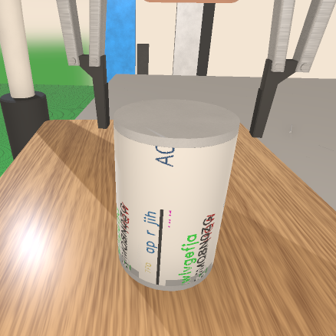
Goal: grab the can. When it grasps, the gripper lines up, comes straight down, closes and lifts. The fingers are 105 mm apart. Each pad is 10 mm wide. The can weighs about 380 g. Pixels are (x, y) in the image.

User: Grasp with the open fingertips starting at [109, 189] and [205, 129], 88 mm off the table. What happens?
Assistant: It's held firmly, and lifts cleanly.
